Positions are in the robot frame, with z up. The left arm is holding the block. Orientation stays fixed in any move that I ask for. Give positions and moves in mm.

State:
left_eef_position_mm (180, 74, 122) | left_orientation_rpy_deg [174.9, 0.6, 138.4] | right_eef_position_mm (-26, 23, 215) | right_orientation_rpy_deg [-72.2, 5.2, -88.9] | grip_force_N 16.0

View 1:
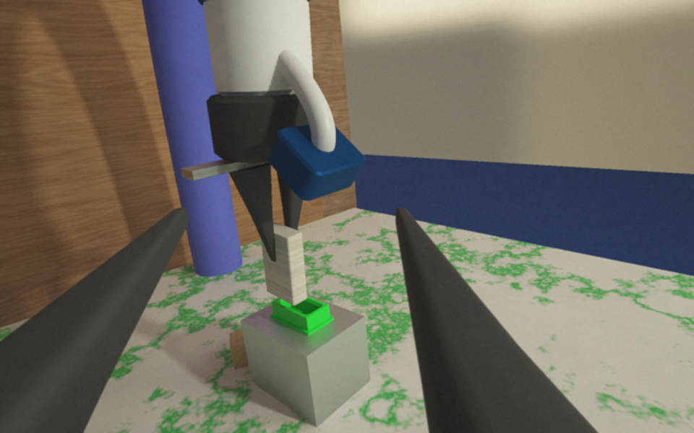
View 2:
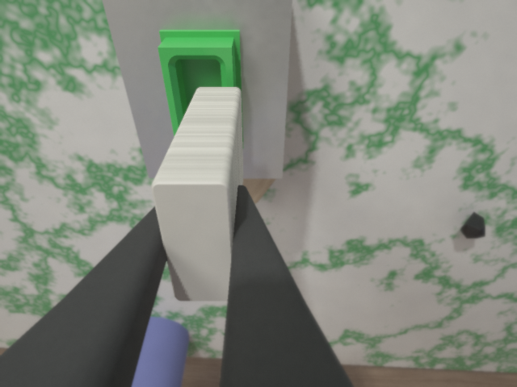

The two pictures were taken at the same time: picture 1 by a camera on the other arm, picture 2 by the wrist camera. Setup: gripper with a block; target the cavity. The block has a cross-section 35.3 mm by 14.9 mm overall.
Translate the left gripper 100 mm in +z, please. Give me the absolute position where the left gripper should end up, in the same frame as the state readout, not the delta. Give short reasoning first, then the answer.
Now at (180, 74, 122)
Move by (0, 0, 100)
x: 180 + 0 = 180
y: 74 + 0 = 74
z: 122 + 100 = 222
=> (180, 74, 222)
